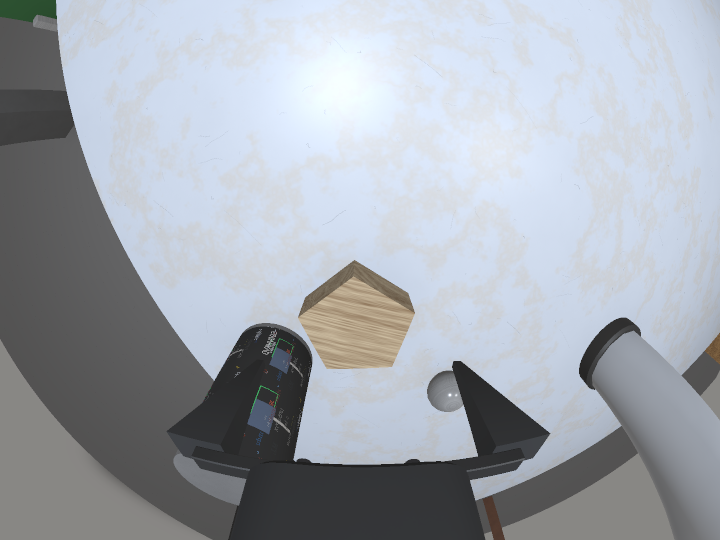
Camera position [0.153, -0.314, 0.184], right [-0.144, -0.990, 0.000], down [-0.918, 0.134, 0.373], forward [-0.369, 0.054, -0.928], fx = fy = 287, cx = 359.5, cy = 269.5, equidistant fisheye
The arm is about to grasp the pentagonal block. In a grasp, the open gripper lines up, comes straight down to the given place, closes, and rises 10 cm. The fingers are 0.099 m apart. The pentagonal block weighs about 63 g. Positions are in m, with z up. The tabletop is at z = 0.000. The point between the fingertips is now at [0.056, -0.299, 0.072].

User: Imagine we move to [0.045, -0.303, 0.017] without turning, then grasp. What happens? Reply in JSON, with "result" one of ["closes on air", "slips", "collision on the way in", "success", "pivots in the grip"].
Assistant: {"result": "success"}

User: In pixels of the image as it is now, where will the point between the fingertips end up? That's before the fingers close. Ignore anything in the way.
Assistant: [367, 325]

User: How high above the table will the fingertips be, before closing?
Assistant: 0.017 m

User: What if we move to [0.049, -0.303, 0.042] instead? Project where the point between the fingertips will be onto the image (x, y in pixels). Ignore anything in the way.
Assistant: [367, 343]

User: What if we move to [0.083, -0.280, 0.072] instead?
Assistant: [311, 327]

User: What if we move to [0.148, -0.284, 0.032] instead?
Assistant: [305, 177]

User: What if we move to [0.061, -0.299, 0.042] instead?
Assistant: [357, 326]

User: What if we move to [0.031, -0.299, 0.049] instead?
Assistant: [364, 372]

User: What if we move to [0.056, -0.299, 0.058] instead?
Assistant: [358, 349]

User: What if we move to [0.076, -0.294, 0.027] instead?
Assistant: [346, 293]

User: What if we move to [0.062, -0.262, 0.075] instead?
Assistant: [285, 367]
